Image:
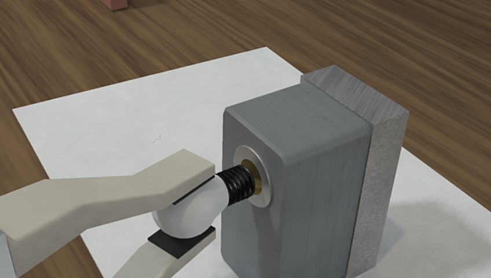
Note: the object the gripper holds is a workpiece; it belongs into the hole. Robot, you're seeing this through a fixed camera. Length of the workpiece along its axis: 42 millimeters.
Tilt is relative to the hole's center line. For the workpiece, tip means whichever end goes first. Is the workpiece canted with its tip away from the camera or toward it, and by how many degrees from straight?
Tip away from the camera, 9°
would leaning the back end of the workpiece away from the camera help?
yes
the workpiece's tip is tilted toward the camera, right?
no
